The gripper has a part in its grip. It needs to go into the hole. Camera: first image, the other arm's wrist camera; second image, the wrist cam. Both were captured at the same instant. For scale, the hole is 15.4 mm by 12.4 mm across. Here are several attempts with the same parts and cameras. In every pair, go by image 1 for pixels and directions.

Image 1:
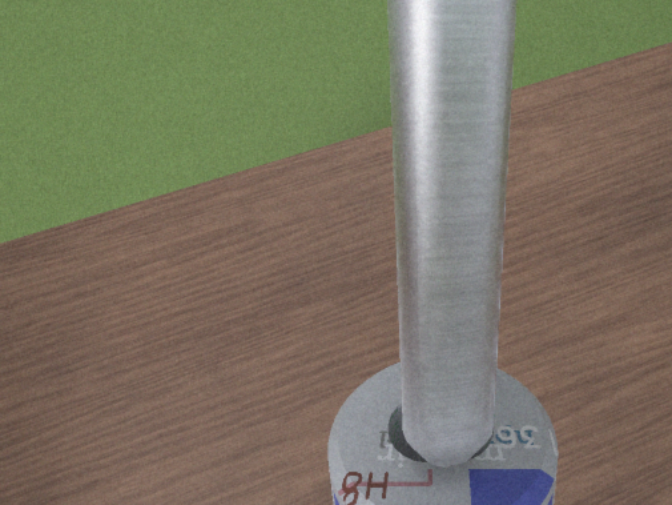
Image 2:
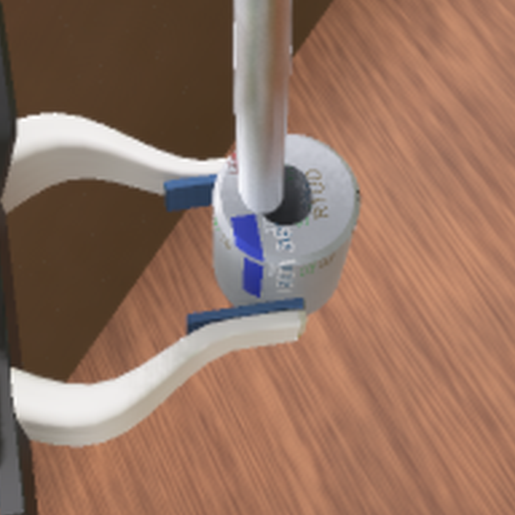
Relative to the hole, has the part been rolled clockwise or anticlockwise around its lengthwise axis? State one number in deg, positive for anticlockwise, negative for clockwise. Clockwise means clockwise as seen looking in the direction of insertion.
11
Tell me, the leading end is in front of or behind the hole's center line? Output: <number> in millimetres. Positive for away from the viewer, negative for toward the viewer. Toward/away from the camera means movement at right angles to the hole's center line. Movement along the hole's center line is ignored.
-6
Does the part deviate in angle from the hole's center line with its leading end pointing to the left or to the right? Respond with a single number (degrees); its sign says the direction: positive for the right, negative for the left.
-1
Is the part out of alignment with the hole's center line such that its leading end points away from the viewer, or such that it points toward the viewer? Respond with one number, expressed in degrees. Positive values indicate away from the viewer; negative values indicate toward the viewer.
2
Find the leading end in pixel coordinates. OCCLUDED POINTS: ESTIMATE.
(447, 447)
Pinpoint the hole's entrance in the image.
(440, 425)
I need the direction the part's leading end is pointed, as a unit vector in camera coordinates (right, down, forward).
[0.01, 0.94, 0.33]

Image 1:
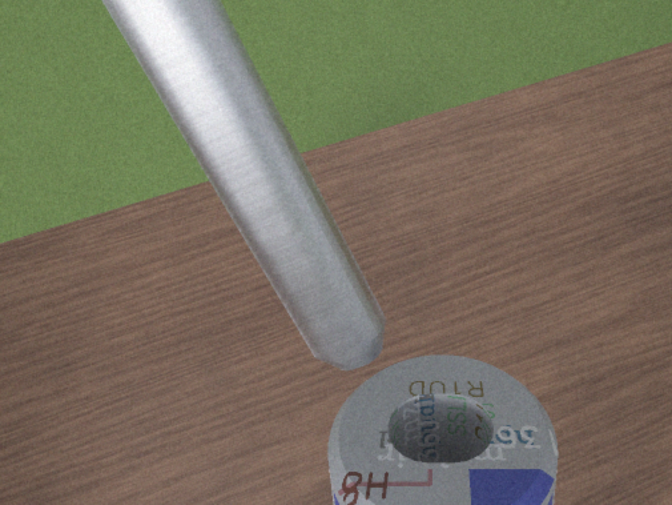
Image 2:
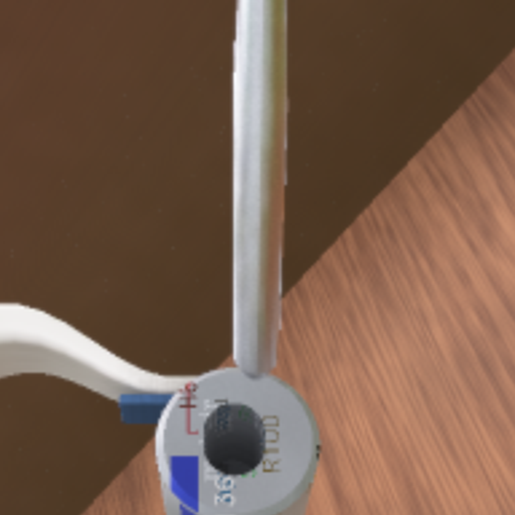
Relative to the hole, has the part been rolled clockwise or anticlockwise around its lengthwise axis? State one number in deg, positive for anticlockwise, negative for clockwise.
0
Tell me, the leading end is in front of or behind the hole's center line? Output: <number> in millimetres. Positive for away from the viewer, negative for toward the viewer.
6
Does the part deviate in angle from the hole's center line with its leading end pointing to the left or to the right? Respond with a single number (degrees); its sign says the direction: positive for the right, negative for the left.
22
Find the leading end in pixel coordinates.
(361, 355)
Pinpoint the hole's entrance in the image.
(440, 425)
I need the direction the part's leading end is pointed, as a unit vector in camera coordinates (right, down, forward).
[0.39, 0.88, 0.28]

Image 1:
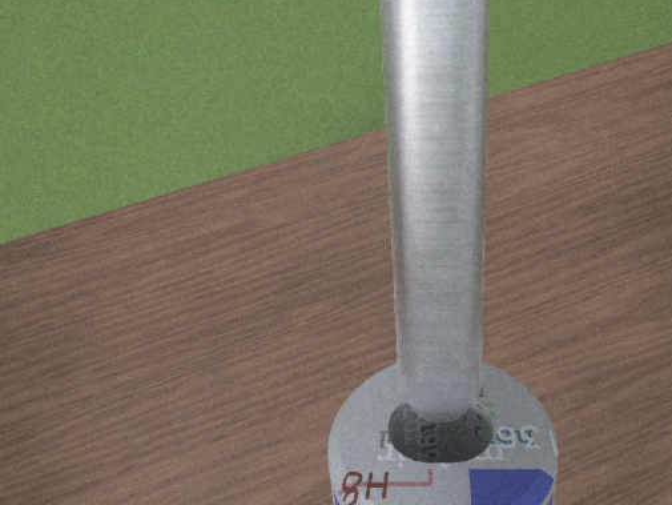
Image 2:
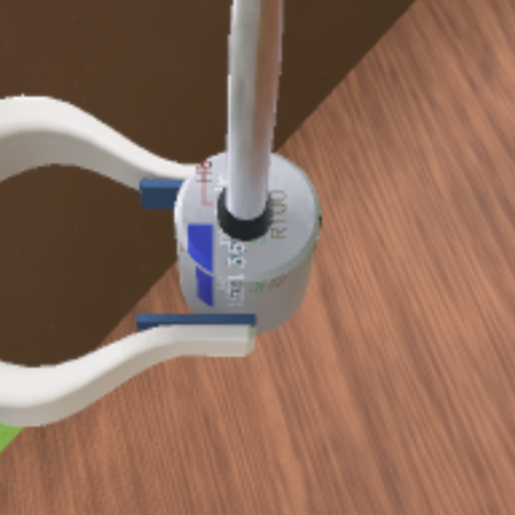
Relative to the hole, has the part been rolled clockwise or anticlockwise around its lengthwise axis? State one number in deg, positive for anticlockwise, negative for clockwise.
0
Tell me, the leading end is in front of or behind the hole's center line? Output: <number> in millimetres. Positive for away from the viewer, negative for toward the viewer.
0
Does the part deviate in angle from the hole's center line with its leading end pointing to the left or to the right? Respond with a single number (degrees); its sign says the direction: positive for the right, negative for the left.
0
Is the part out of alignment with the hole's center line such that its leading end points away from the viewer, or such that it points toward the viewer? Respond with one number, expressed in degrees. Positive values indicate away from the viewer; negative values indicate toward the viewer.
0
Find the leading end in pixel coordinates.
(440, 407)
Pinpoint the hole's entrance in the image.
(440, 425)
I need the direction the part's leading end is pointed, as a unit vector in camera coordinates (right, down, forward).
[0.02, 0.95, 0.30]

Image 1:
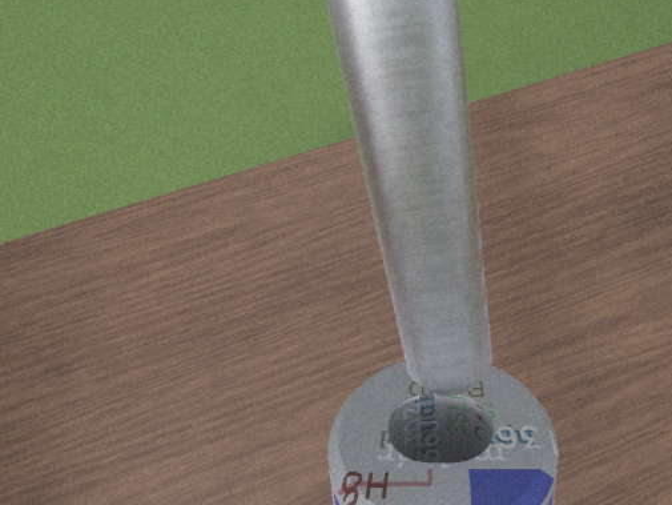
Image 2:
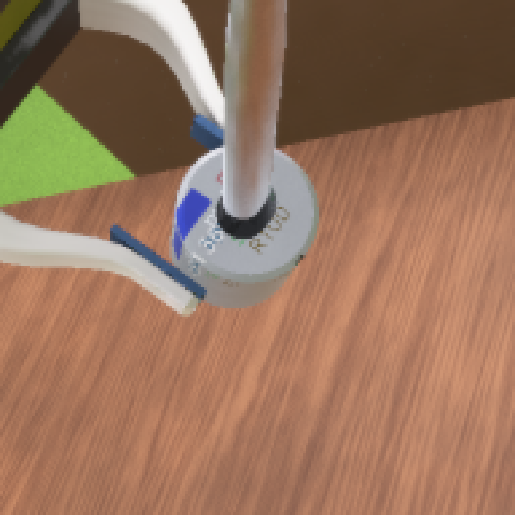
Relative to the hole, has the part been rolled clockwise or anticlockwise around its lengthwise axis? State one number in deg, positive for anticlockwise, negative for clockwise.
4
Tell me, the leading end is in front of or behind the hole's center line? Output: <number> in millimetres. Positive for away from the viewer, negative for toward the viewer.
0
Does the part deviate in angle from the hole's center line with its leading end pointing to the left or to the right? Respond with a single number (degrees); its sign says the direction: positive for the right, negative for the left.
6
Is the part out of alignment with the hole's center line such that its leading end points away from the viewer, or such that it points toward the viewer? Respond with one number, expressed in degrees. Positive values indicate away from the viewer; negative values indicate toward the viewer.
10
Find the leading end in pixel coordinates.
(452, 378)
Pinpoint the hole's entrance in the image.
(440, 425)
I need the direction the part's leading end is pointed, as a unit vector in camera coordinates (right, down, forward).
[0.13, 0.88, 0.46]

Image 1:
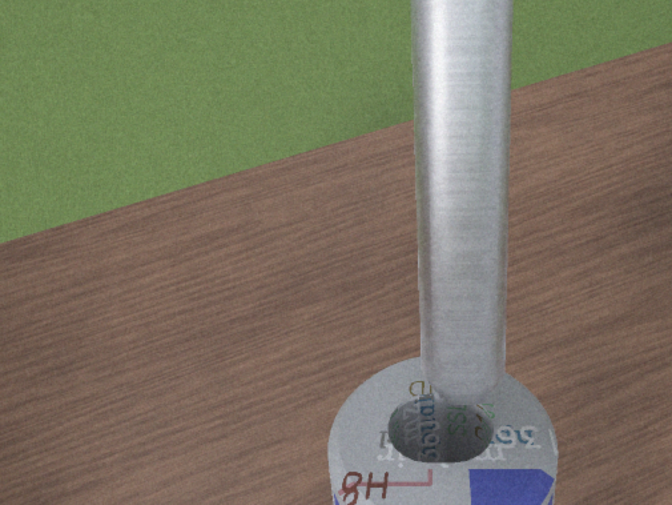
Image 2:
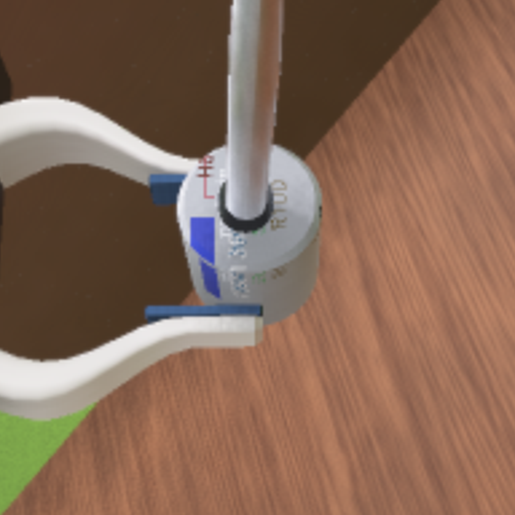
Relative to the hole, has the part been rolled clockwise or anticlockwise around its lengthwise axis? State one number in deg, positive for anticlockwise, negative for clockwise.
0
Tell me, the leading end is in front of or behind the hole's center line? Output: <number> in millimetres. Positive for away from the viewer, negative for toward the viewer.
0
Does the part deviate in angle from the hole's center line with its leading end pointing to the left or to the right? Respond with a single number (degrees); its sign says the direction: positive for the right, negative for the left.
0
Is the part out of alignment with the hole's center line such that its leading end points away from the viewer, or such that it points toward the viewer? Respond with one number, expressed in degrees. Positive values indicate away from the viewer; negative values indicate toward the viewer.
-4
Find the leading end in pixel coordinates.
(463, 392)
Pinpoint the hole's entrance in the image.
(440, 425)
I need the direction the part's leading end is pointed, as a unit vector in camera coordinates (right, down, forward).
[0.02, 0.97, 0.23]
